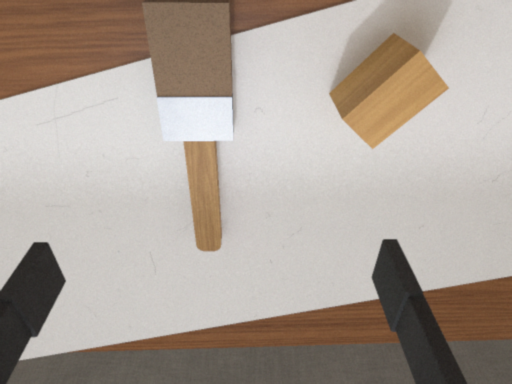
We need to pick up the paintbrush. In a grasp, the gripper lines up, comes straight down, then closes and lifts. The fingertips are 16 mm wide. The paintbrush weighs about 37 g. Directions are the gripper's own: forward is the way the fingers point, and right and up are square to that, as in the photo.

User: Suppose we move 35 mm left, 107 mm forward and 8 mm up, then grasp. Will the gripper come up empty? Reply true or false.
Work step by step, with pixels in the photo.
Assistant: Open fingertips: (72, 112) and (263, 112)
Their height above the table: 6 mm
Way in: clear.
The fingers overlap it by 7 mm from their tips.
Width at the pads: 40 mm
Once gripped, the pads press on it head-on.
Weight: about 37 g
Center of mass: (199, 131), 12 mm horizontally from the middle of where it's gripped
The pads can hold that.
Answer: false
